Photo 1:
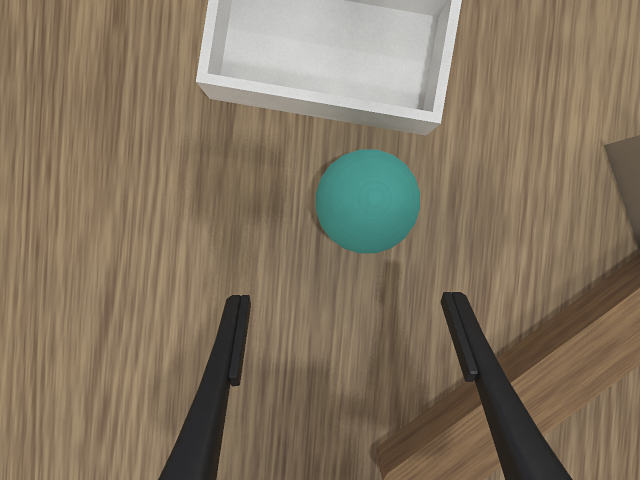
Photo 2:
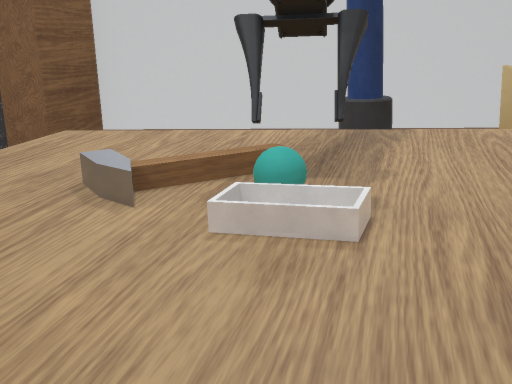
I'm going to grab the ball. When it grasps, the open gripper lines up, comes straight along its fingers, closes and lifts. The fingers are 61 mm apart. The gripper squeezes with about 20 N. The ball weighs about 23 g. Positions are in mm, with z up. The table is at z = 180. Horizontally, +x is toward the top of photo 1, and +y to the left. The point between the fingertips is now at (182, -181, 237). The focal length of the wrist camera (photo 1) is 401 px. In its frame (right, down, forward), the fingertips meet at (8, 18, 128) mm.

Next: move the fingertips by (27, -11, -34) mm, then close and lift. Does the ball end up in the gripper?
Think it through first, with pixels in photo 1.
Open fingertips: (292, 217) and (443, 215)
Their height above the table: 23 mm
Way in: clear.
The fingers overlap it by 16 mm from their tips.
Width at the pads: 39 mm
Once gripped, the pads press on it about 20° from head-on.
Weight: about 23 g
Center of mass: (367, 202)
The pads can hold that.
Answer: Yes
